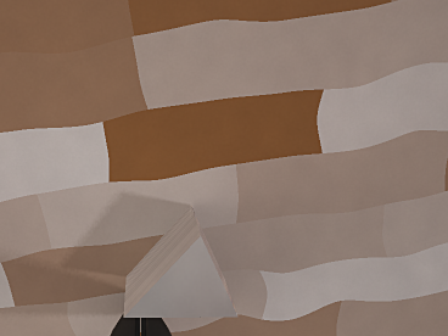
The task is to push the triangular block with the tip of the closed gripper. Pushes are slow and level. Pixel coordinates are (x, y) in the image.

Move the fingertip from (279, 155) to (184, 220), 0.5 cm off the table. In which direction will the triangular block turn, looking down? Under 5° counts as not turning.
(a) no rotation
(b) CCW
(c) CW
b
